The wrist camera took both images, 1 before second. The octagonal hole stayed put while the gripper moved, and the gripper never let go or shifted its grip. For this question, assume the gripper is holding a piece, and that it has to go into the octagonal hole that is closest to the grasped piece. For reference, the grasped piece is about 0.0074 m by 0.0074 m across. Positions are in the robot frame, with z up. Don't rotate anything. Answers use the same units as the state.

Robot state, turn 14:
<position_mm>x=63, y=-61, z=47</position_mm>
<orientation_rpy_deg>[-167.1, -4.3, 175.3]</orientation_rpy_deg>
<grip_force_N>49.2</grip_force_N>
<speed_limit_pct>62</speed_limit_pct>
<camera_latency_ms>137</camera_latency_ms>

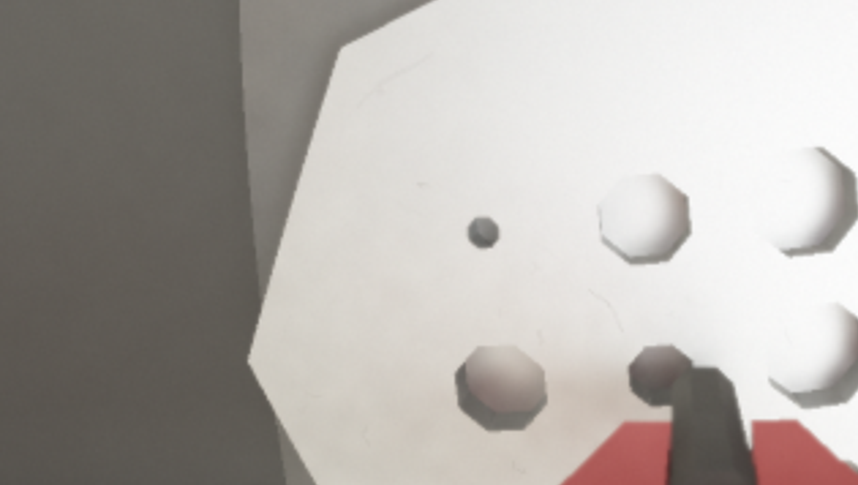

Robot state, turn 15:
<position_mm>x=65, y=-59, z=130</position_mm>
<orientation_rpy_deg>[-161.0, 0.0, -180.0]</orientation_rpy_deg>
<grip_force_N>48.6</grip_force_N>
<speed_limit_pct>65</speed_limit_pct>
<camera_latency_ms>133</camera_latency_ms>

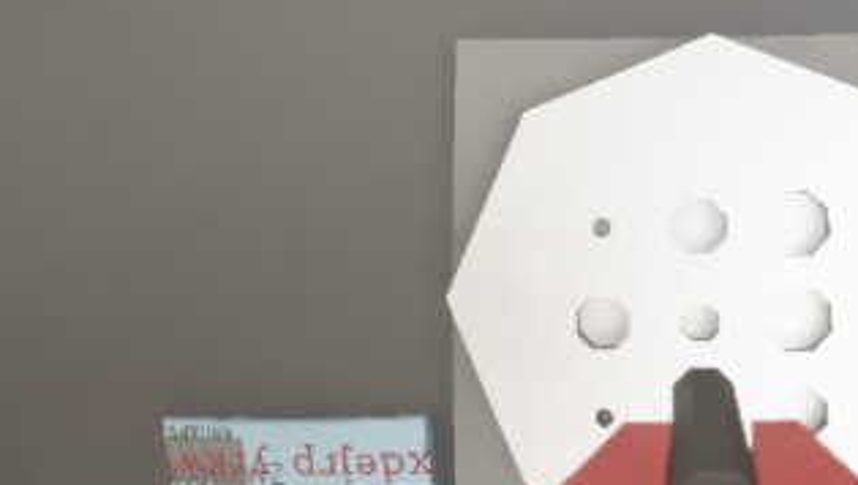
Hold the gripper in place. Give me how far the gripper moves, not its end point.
x=0, y=0, z=0
